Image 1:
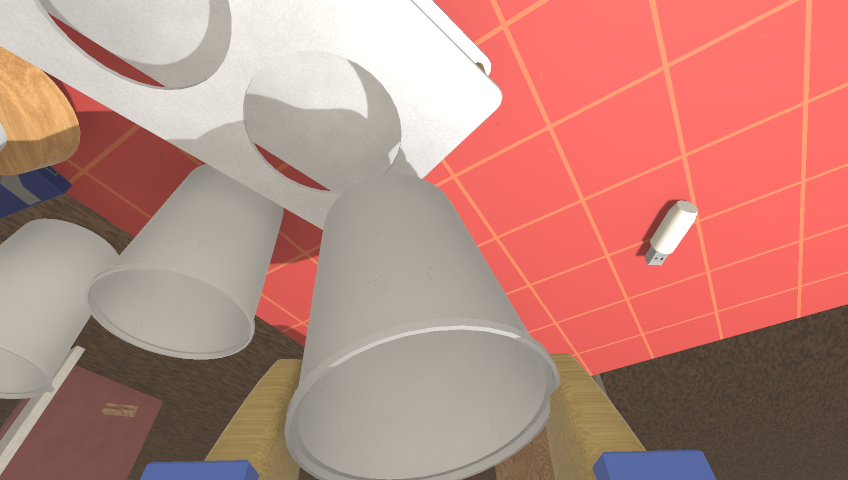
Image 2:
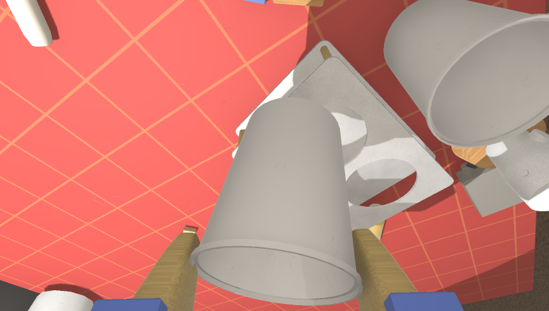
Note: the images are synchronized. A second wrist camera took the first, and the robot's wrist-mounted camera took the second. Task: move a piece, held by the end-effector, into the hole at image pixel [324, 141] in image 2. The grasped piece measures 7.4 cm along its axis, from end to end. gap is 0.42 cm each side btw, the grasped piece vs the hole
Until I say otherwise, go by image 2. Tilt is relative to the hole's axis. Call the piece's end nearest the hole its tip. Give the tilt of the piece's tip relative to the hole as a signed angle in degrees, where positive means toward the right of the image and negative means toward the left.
+11°
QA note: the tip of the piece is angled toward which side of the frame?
Right
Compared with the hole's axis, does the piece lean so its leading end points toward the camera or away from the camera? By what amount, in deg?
toward, 6 degrees
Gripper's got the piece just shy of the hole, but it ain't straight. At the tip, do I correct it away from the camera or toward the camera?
Away
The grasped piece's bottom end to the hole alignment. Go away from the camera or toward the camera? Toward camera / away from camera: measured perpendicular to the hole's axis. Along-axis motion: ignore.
away
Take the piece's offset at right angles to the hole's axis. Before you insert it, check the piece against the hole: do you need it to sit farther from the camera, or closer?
Farther
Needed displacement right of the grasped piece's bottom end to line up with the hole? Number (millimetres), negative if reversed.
18.0
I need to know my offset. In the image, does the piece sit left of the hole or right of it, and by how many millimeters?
Left of it, 18.0 mm
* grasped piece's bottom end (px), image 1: (392, 235)
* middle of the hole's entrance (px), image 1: (324, 131)
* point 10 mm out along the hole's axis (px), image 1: (319, 145)
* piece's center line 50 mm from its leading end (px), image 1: (412, 338)
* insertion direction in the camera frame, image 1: [-0.02, -0.68, 0.73]
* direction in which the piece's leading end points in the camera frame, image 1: [-0.17, -0.56, 0.81]
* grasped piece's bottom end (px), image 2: (292, 135)
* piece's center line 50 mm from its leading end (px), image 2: (281, 219)
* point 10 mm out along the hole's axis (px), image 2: (327, 150)
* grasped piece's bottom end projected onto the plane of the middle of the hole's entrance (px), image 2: (289, 108)
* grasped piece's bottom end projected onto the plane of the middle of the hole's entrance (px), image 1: (395, 188)
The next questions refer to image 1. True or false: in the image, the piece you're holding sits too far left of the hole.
False
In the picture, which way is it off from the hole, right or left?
right
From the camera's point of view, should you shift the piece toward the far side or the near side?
The near side
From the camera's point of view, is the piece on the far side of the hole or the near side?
The far side
